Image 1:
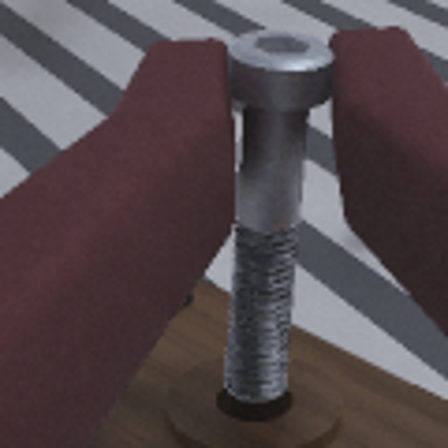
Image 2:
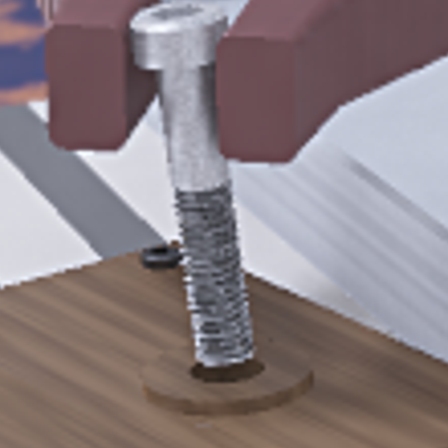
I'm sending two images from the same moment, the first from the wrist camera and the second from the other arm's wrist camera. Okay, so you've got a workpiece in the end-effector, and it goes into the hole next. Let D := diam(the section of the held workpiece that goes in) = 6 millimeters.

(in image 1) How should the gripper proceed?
Swing the workpiece's rear end 4° left, pivoting on its lower end. Then push it straight in.
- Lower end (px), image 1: [254, 387]
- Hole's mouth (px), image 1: [254, 399]
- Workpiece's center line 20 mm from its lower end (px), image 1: [269, 197]
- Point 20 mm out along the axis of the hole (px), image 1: [254, 210]
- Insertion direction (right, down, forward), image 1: [-0.01, 0.94, 0.34]
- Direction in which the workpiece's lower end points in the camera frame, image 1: [-0.08, 0.93, 0.35]
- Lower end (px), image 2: [225, 355]
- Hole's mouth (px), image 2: [226, 369]
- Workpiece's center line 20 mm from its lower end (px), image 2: [198, 161]
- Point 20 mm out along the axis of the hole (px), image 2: [212, 176]
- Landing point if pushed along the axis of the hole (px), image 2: [226, 369]
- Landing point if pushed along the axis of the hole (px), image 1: [254, 400]
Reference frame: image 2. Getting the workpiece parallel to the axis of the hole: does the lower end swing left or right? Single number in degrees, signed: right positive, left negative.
-4
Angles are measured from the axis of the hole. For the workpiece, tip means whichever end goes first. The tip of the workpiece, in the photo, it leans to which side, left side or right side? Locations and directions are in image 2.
right
